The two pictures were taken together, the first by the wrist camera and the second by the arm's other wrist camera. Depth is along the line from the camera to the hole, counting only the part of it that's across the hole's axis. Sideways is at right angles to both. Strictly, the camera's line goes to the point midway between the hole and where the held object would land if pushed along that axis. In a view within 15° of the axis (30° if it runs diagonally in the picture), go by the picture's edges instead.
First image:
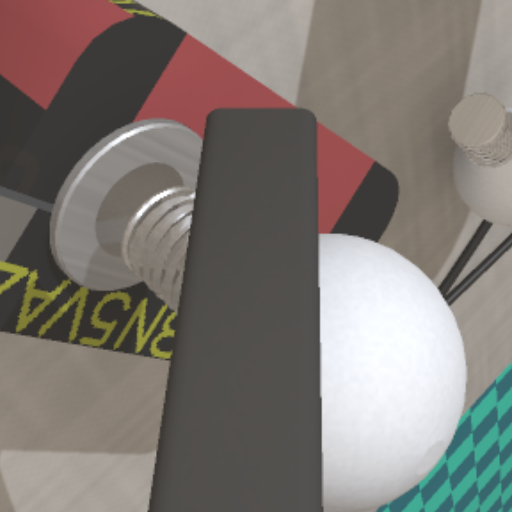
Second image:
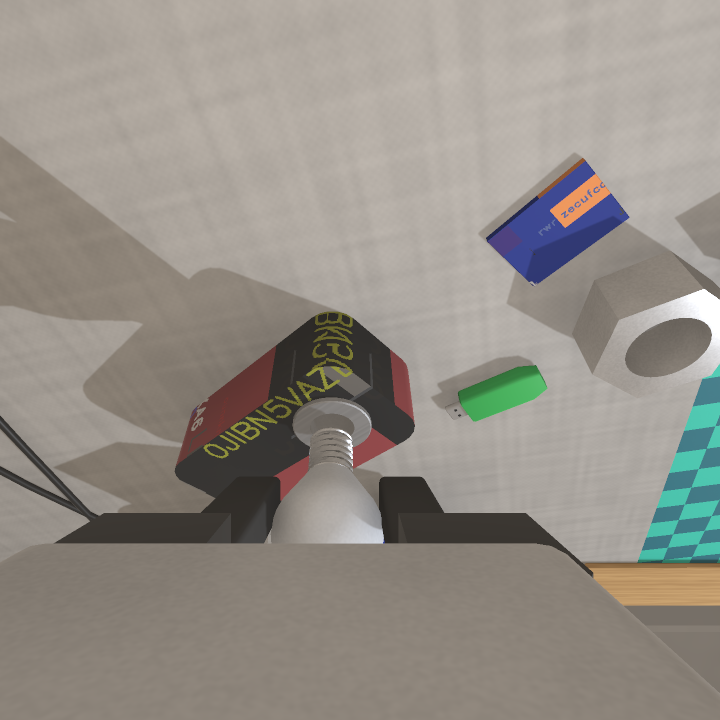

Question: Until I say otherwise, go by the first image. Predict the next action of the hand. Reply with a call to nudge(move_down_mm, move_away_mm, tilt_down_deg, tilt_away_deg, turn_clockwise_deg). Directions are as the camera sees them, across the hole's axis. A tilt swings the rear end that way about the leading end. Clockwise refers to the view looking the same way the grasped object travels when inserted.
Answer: nudge(-0.1, 0.1, -1, 0, 0)

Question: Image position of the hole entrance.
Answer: (141,210)

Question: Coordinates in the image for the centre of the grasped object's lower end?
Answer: (162,229)

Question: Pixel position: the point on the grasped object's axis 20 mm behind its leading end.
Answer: (259,311)

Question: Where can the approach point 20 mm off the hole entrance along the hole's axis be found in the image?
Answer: (235,287)

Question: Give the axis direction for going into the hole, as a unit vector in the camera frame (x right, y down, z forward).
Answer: [-0.69, -0.45, 0.57]

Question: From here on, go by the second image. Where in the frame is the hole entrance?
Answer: (332,428)

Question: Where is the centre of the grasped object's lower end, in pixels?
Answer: (331,440)

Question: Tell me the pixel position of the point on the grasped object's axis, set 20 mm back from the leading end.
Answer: (329,494)

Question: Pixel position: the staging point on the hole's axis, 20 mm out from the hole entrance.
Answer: (330,480)

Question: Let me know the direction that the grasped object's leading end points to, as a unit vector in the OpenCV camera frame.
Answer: [0.00, -0.68, 0.73]

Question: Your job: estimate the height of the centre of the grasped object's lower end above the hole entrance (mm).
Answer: 5 mm

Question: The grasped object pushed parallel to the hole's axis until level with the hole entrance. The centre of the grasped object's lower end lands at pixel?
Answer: (332,427)

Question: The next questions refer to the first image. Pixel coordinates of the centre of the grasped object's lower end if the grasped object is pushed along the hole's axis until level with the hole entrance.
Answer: (140,211)

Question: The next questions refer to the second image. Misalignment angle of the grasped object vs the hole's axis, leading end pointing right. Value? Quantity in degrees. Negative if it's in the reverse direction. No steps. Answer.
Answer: 1
